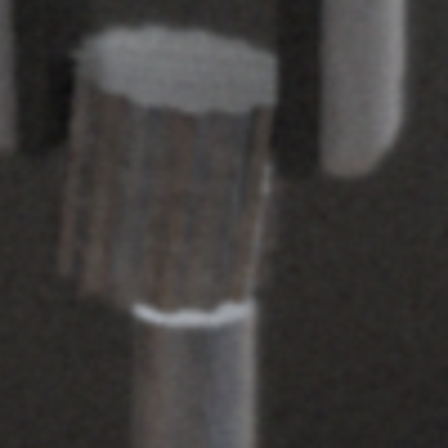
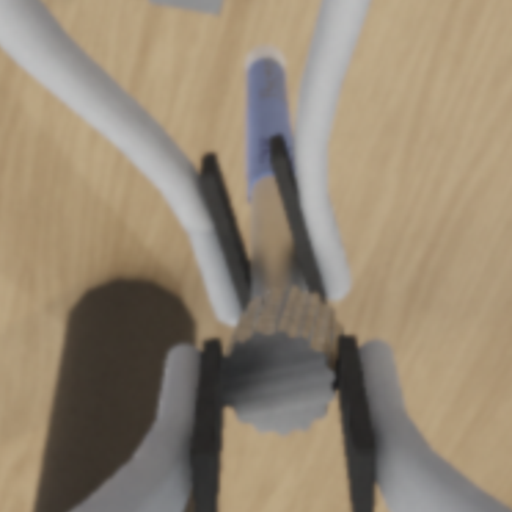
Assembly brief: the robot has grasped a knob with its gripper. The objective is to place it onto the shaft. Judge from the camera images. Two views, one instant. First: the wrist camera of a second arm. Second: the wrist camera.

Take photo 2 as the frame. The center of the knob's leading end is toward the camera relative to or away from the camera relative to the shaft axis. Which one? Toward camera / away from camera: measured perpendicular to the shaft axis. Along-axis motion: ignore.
Toward
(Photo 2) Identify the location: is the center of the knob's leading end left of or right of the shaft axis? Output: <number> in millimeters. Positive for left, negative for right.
-1.2
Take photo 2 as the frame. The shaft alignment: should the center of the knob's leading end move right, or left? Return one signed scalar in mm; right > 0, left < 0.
-1.2
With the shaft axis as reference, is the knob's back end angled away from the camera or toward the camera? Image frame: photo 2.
Toward
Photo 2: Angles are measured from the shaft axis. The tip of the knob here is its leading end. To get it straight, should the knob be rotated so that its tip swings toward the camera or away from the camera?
Toward the camera
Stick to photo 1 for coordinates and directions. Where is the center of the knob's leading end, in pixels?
(159, 260)
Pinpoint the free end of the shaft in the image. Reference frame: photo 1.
(193, 305)
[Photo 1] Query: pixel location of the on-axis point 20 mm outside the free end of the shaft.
(193, 37)
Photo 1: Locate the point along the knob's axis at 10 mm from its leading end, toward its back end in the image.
(176, 129)
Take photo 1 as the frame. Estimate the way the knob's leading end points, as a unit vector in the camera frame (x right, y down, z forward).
[-0.12, 0.91, 0.39]
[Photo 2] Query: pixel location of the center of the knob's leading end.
(290, 336)
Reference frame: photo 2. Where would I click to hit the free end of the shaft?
(282, 351)
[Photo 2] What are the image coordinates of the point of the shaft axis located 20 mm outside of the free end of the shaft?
(288, 436)
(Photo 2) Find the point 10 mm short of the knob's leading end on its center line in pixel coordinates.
(281, 368)
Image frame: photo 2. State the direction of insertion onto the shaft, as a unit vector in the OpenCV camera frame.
[-0.04, -0.37, 0.93]
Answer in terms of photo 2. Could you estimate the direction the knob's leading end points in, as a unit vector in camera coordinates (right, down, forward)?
[0.12, -0.24, 0.96]
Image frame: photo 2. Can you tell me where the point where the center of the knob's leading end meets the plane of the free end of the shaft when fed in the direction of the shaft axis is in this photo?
(289, 316)
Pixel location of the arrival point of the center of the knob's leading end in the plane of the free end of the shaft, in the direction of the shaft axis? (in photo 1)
(159, 330)
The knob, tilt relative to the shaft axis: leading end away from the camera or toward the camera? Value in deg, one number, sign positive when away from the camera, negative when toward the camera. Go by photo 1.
+10
